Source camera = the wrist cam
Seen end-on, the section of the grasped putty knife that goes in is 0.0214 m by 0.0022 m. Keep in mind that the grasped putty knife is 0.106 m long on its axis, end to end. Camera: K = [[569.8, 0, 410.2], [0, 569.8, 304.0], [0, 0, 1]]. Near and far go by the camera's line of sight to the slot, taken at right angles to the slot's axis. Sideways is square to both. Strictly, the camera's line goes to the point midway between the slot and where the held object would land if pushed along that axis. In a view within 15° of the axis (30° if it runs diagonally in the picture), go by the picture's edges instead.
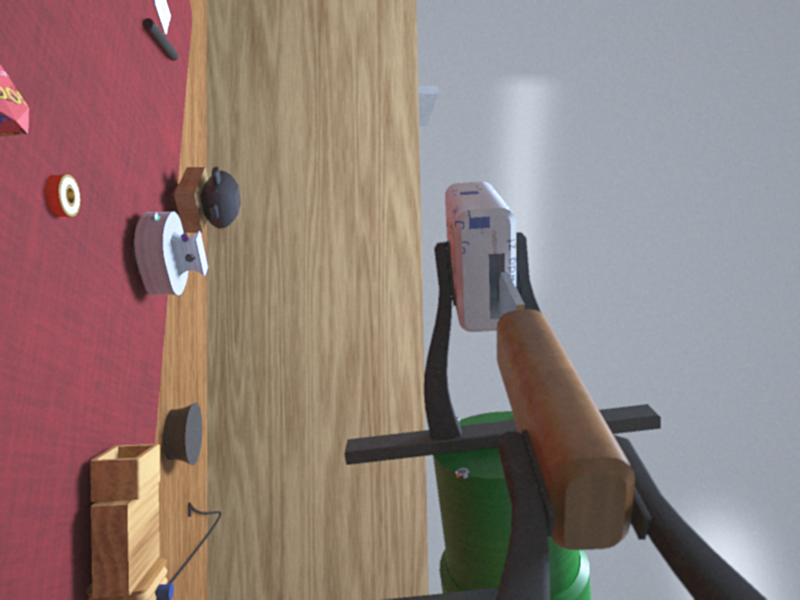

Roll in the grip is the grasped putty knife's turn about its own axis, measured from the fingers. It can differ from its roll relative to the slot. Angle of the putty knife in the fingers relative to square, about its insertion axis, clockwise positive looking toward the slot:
-7°
